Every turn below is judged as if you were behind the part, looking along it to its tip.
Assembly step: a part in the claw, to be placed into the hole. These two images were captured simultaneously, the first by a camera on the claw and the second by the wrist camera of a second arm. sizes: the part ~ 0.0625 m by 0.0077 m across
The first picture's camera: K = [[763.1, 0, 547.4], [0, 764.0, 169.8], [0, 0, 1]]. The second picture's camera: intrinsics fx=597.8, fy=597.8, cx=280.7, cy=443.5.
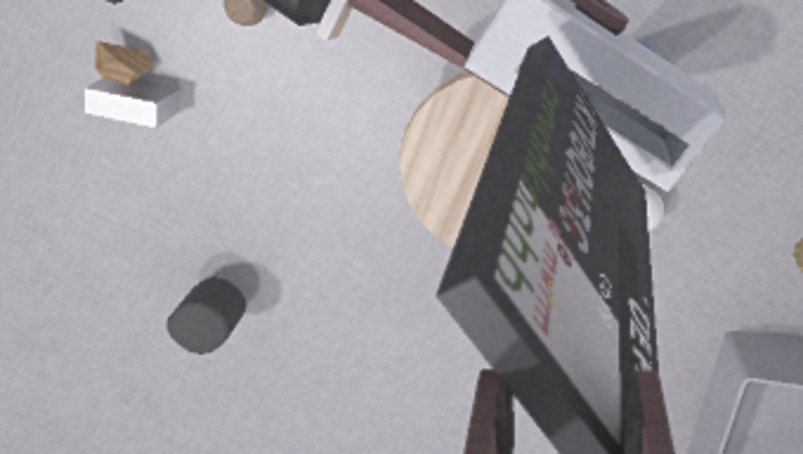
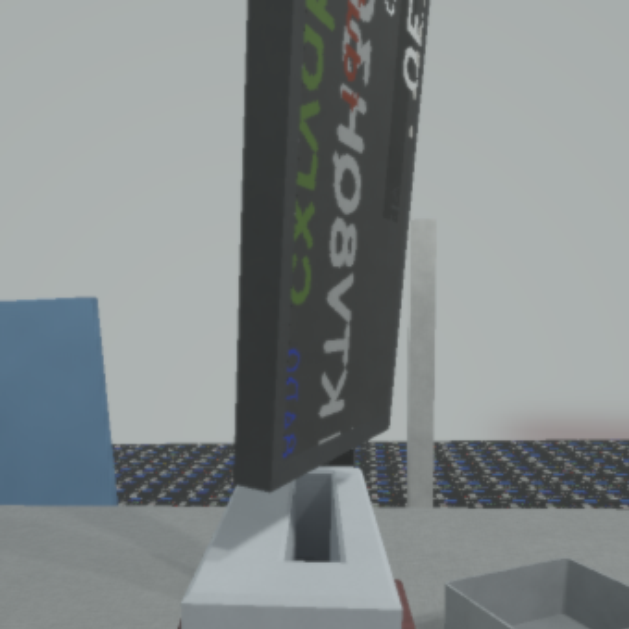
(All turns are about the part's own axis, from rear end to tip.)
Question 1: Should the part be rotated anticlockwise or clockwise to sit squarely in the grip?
clockwise
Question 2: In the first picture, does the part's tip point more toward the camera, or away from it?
away
